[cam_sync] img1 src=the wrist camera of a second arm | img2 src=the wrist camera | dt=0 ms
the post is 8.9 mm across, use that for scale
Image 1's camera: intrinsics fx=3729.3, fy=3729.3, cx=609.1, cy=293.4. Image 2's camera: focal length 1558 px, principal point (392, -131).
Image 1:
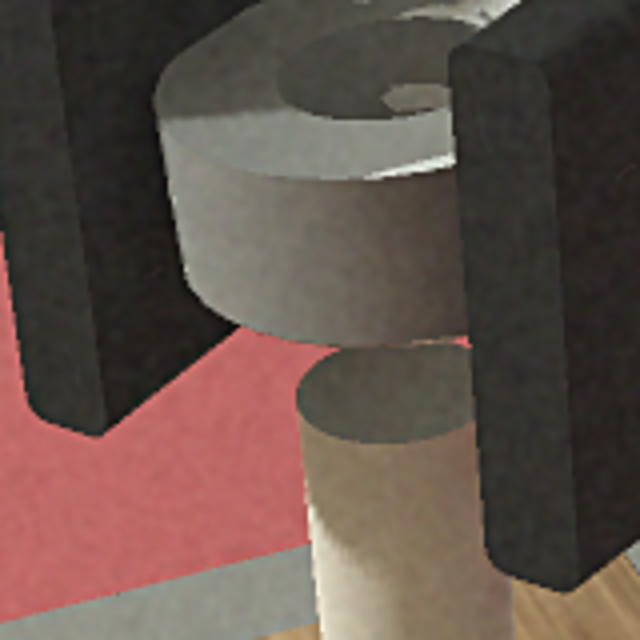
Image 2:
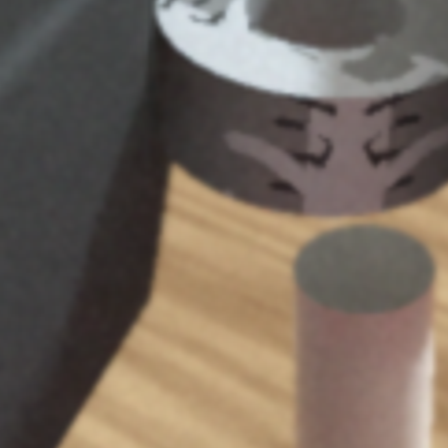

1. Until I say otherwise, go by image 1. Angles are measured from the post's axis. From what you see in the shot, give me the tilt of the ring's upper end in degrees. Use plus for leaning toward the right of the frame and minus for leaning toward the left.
-2.9°
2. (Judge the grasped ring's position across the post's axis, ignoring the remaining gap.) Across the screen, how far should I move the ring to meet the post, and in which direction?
1.4 mm to the left
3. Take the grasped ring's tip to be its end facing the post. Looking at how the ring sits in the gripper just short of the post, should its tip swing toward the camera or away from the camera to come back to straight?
Its tip should swing 2.2° away from the camera.
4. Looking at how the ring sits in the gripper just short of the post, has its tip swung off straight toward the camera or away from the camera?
Its tip has swung 2.2° toward the camera.
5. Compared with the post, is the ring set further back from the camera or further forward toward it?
Further forward
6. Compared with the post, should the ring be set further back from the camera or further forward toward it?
Further back
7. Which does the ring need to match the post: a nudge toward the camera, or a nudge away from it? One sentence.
It needs a nudge away from the camera.
